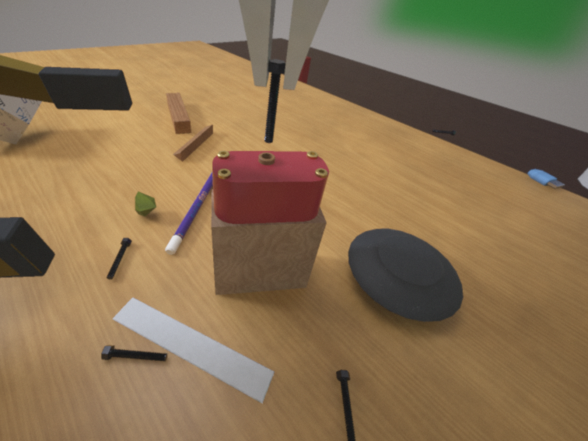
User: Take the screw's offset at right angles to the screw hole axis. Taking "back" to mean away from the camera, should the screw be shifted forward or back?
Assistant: back

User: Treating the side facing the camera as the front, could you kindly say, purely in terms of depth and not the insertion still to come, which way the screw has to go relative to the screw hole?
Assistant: Toward the back

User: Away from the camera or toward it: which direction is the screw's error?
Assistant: Toward the camera.
